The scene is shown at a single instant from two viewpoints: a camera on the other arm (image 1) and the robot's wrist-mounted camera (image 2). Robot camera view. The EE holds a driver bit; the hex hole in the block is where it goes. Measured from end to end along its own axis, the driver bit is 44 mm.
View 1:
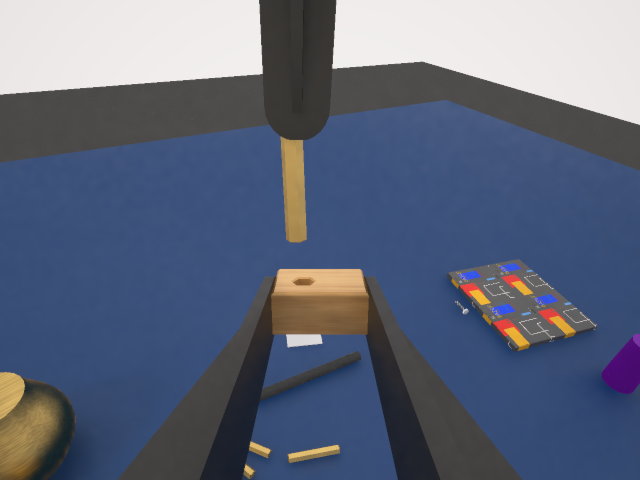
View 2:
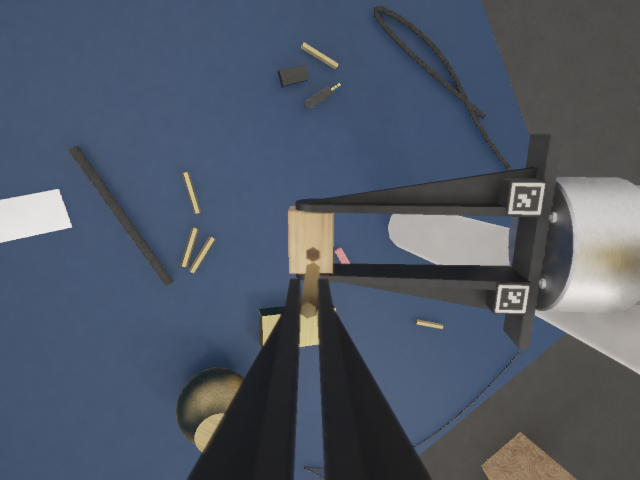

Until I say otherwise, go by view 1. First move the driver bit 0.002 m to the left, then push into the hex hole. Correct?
No. That move goes the wrong way. Twist the driver bit 7° anticlockwise, as seen from its tail end. Shift the driver bit 0.002 m to the right. Then guide it straight in.
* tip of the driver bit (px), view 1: (296, 240)
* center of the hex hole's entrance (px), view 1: (303, 281)
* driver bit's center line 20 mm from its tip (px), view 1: (293, 184)
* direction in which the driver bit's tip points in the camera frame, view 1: [0.03, 0.96, 0.27]
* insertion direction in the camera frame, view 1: [0.00, 0.95, 0.30]
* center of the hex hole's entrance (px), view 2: (313, 254)
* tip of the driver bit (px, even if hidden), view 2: (312, 269)
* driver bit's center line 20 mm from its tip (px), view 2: (311, 285)
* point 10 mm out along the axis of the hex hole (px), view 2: (312, 260)
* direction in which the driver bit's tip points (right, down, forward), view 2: [0.02, -0.29, 0.96]
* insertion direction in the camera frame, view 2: [-0.01, -0.26, 0.97]
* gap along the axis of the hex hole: 0.016 m
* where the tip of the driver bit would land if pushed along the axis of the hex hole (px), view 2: (313, 259)
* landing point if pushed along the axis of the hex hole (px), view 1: (297, 281)

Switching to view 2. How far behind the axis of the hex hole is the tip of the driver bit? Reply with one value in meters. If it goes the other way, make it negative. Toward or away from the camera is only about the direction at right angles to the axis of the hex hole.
0.002

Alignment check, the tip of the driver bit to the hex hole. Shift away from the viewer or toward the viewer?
toward

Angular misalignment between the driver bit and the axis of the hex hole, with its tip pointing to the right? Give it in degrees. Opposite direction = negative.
1
